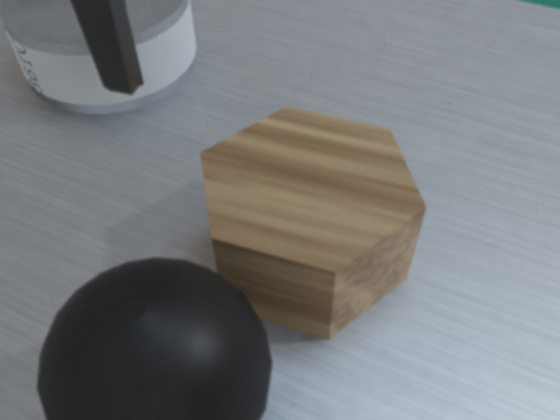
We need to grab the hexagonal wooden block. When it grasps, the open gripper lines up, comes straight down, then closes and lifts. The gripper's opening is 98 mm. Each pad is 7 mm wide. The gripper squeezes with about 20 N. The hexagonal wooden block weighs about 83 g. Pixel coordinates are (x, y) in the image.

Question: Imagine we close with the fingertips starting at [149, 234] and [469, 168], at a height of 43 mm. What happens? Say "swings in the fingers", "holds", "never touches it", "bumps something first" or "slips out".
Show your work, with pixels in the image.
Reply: Way in: clear.
Between the pads: nothing. They close 6 mm short of it.
Answer: never touches it
